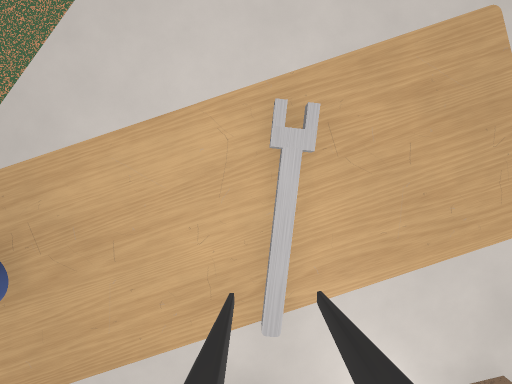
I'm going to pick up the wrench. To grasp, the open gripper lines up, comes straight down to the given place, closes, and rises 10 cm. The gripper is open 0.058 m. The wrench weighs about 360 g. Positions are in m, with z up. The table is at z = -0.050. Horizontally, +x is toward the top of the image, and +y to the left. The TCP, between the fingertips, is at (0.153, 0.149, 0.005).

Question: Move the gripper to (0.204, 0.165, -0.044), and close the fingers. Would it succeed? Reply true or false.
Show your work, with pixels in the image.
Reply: Open fingertips: (220, 214) and (284, 213)
Their height above the table: 0.006 m
Way in: a finger hits the wrench at (284, 218).
Answer: false
